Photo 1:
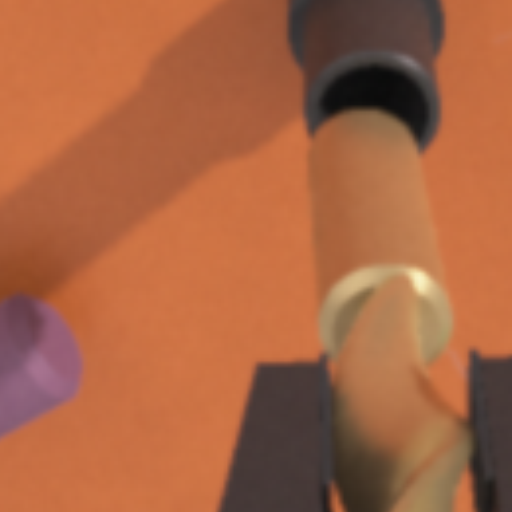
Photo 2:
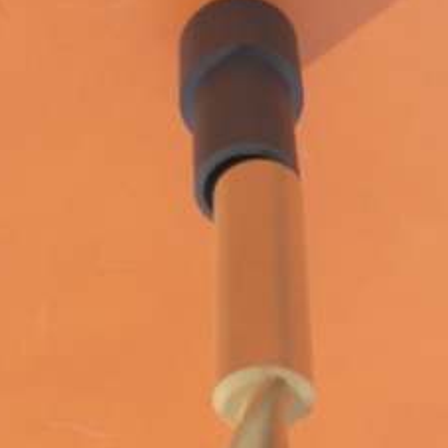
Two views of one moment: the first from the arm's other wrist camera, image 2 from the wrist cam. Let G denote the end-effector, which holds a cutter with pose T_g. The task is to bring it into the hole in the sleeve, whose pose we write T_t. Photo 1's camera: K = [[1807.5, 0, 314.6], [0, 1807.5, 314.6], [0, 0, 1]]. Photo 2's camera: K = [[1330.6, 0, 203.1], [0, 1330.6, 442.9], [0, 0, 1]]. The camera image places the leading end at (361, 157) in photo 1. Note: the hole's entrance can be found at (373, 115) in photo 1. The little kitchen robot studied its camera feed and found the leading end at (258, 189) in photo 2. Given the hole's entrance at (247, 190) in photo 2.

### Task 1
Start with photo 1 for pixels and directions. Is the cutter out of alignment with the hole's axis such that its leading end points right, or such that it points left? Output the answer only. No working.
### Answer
left

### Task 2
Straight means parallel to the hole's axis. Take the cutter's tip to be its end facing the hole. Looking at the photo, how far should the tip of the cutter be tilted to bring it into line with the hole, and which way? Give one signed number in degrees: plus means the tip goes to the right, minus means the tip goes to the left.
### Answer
2°

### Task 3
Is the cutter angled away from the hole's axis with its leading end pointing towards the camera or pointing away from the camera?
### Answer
away

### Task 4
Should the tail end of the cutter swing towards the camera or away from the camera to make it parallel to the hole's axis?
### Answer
away

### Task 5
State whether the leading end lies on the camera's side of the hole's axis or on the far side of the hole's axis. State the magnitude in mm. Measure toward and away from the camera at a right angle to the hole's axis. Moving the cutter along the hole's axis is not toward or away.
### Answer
far side, 3.0 mm
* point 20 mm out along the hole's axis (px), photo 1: (380, 205)
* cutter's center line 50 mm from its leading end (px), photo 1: (394, 389)
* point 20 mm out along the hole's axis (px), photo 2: (253, 280)
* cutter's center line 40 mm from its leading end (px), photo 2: (264, 409)
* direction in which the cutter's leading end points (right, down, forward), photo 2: [0.01, -0.78, 0.62]
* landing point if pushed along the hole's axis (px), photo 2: (257, 172)
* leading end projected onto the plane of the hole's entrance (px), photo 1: (360, 140)
